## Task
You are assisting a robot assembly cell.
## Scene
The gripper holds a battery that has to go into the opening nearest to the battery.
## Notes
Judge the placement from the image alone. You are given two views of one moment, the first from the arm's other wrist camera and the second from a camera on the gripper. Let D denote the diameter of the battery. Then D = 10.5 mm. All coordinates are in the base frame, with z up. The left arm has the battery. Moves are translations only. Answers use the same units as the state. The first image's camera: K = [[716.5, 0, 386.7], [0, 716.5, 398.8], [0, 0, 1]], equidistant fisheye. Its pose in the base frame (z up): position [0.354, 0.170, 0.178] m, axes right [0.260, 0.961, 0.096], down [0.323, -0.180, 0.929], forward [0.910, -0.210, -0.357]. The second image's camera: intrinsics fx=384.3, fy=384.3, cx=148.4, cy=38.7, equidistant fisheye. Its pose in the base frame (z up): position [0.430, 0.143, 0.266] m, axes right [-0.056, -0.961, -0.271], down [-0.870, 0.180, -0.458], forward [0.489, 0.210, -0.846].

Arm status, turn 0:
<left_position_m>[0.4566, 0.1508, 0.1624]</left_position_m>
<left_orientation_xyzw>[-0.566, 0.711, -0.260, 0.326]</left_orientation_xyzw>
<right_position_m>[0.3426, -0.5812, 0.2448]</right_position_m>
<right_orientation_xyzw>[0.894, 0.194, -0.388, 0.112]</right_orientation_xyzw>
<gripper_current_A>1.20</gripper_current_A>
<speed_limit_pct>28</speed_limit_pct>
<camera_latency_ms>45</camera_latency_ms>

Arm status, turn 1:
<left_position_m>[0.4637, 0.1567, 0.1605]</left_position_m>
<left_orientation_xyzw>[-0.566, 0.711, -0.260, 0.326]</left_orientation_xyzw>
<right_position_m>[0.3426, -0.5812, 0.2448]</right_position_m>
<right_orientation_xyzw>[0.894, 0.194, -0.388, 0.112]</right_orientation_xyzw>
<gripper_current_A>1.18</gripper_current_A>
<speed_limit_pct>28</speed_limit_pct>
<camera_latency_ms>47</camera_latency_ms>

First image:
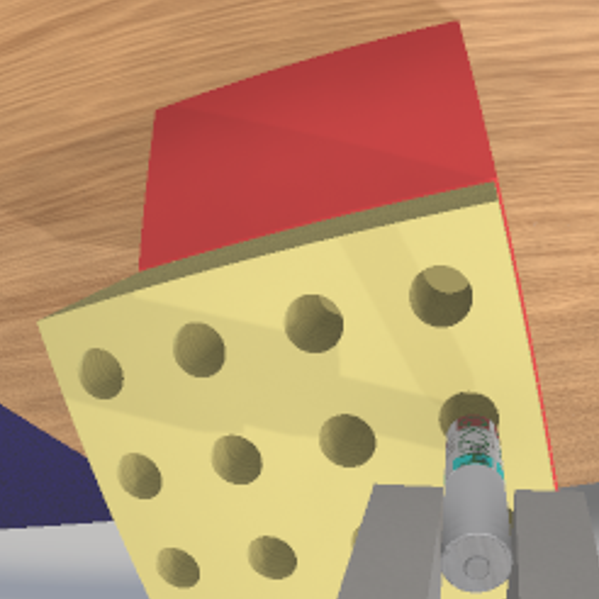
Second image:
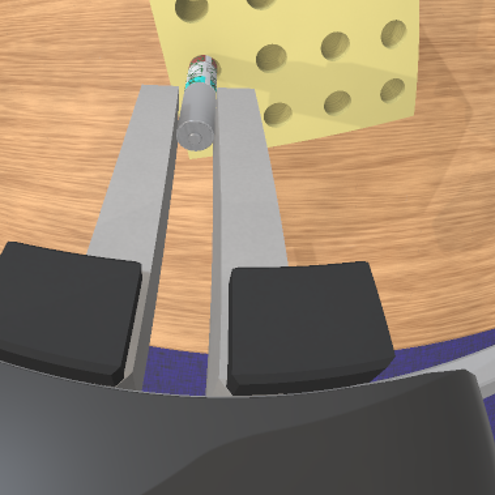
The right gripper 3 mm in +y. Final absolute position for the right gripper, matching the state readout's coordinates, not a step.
[0.3426, -0.5782, 0.2448]
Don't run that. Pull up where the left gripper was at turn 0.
[0.4566, 0.1508, 0.1624]
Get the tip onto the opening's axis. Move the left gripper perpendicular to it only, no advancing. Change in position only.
[-0.0019, -0.0003, -0.0022]
